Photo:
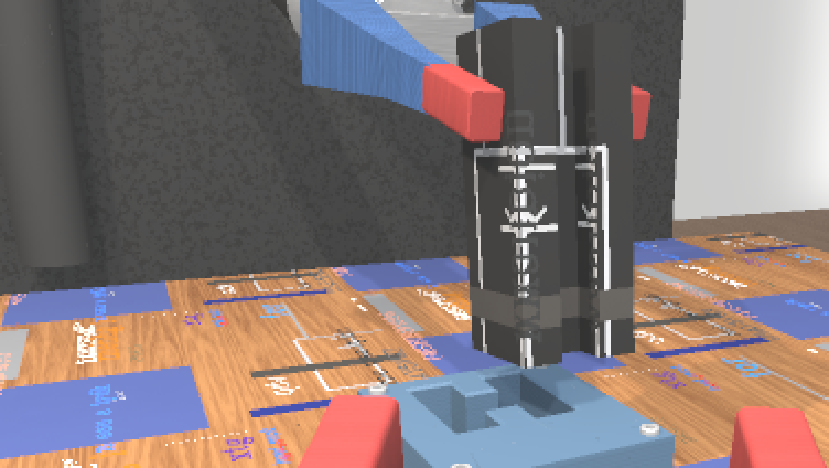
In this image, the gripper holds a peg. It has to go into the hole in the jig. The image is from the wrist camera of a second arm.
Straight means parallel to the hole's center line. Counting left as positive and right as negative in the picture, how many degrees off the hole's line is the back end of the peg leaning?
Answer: 2°

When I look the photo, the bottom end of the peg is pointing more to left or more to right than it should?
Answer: right

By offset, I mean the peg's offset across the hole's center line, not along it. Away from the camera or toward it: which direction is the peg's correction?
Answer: Toward the camera.

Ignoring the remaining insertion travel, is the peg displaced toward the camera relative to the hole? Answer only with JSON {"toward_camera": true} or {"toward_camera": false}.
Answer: {"toward_camera": false}

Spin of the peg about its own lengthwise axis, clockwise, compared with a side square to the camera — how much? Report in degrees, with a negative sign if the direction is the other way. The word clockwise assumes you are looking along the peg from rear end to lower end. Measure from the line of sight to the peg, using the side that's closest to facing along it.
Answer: -28

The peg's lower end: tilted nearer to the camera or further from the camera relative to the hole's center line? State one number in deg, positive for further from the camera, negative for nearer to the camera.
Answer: -7

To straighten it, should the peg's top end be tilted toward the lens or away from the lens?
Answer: Toward the lens, 7 degrees.

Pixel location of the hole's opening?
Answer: (491, 398)

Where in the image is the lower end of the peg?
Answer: (551, 350)

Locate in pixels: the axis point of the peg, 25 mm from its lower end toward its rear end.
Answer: (549, 275)

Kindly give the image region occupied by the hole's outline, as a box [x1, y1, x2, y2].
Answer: [413, 371, 571, 431]

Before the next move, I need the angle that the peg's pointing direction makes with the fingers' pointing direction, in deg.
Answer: 73

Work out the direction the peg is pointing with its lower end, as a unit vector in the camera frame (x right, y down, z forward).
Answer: [0.03, 0.97, 0.25]

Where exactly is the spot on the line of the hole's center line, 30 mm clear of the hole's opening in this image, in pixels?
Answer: (490, 310)

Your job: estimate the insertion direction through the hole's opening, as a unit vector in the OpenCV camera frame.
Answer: [-0.02, 0.93, 0.36]

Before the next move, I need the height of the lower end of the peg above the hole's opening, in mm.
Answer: 13

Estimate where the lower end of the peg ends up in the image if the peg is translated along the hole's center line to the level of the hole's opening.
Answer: (551, 388)
